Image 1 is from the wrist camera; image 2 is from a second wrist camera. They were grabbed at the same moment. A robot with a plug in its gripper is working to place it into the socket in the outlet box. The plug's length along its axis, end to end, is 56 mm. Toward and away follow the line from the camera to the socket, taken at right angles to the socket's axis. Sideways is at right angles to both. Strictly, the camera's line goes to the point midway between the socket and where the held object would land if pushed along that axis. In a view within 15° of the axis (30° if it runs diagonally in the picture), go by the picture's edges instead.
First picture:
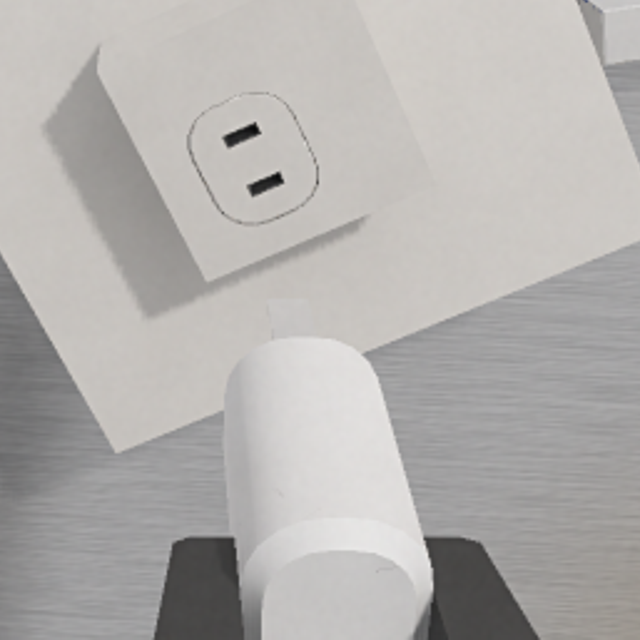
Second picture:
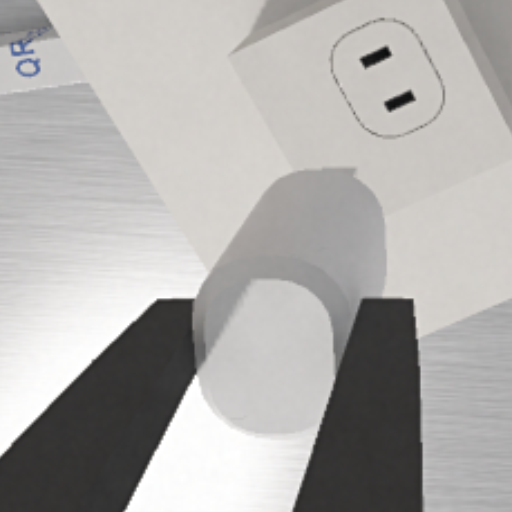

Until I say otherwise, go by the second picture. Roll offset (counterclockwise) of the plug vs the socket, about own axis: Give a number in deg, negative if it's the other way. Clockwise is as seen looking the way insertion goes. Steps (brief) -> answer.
Across its tip, its midline runs from (324, 203) to (359, 203)
Matched to the socket, that would run from (326, 210) to (357, 196)
So it's rolled about 26° clockwise
Final answer: -26

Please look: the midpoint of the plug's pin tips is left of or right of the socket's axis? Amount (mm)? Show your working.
Tip at (341, 203), socket at (387, 79)
Gap along the axis ≈ 72.7 mm
Pushed straight in, it lands at (391, 85)
Its miss has a component of 5.5 px right
Scale that way ≈ 4.02 px/mm
Offset = 5.5 / 4.02 = 1.4 mm
Final answer: Right, 1.4 mm

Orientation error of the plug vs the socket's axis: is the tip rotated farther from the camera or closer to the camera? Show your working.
Tip at (341, 203)
50 mm back along its center line: (279, 337)
If it were straight, that would be at (280, 351)
The difference has a component of 12.9 px closer to the camera
At about 6.39 px/mm, that's 12.9 / 6.39 = 2.0 mm
Its back end leans asin(2.0 / 50) = 2° that way, so its tip points farther from the camera
Final answer: Farther

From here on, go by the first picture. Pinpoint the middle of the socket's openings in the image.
(253, 160)

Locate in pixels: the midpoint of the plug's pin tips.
(286, 337)

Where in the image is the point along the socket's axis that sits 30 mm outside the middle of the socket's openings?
(266, 222)

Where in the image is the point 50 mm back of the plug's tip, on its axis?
(330, 591)

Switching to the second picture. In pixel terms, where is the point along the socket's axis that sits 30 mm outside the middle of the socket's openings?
(370, 118)

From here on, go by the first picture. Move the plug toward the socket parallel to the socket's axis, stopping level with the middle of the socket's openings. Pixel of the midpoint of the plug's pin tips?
(250, 153)
